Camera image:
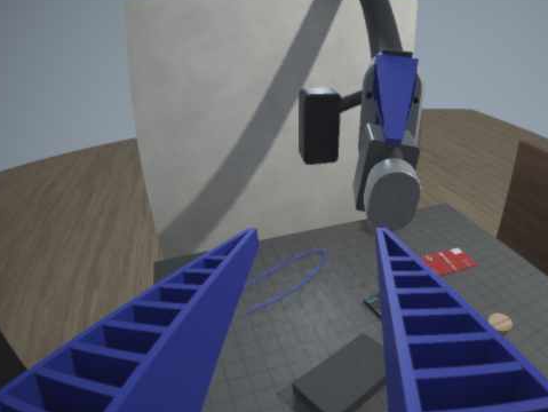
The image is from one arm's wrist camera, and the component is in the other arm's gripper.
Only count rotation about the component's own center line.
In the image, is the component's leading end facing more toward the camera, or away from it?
Toward

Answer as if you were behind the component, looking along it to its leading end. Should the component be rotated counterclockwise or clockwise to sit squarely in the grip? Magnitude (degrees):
7° clockwise
